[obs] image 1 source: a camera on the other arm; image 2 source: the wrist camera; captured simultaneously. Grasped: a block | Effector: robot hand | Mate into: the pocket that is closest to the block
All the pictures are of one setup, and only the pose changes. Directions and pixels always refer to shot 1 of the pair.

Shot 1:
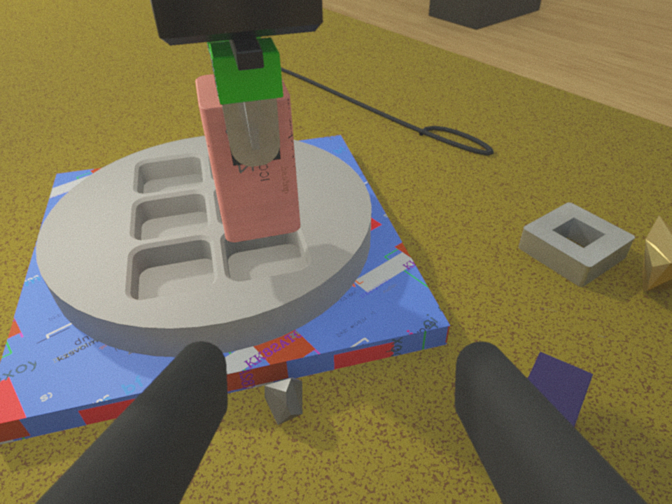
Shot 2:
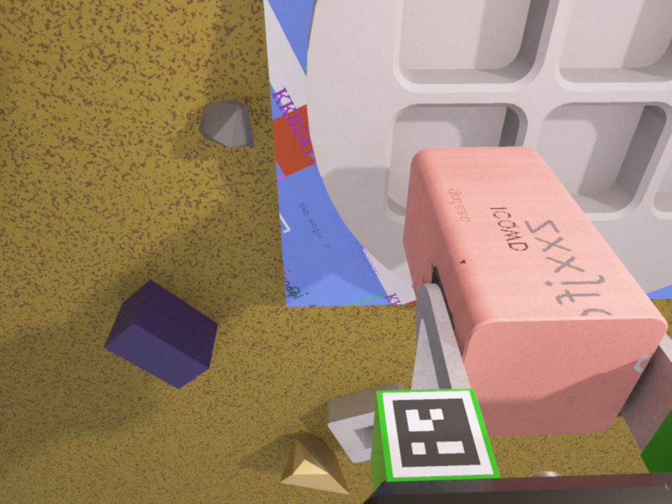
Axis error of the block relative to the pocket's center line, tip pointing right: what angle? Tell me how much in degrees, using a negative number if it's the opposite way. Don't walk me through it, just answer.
0

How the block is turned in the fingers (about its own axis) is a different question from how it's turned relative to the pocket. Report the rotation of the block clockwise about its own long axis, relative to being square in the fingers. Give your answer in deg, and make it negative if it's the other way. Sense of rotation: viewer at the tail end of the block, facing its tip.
0

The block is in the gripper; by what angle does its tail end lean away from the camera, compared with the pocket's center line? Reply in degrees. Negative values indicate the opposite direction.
0

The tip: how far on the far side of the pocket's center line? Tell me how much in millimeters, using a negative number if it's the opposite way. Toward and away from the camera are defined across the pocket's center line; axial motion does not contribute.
0.0

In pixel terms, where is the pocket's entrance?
(264, 248)

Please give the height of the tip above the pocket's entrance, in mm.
21.7

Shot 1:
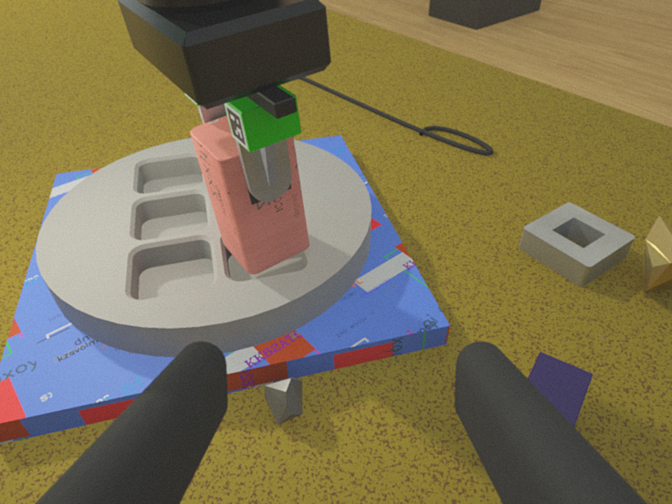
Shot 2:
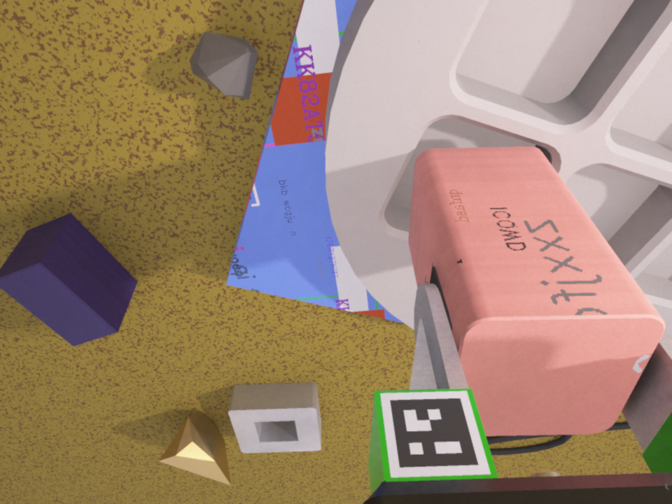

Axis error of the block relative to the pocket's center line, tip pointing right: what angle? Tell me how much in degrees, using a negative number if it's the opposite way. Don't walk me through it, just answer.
4

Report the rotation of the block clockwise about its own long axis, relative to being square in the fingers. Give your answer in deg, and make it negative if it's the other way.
-1

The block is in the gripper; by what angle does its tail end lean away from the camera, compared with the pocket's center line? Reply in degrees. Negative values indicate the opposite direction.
-2

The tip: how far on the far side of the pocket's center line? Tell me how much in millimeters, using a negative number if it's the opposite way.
2.5

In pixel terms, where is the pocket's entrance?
(264, 248)

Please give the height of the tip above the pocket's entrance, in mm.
1.5
